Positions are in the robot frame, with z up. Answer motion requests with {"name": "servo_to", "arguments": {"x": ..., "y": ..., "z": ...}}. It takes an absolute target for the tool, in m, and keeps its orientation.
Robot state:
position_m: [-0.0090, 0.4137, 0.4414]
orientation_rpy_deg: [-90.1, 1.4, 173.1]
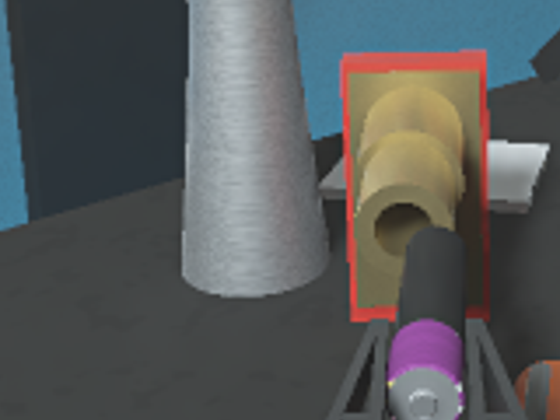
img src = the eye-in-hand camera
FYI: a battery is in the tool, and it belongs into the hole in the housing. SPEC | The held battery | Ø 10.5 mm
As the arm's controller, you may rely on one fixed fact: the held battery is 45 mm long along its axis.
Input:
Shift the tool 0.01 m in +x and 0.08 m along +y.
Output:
{"name": "servo_to", "arguments": {"x": 0.0010, "y": 0.4937, "z": 0.4414}}
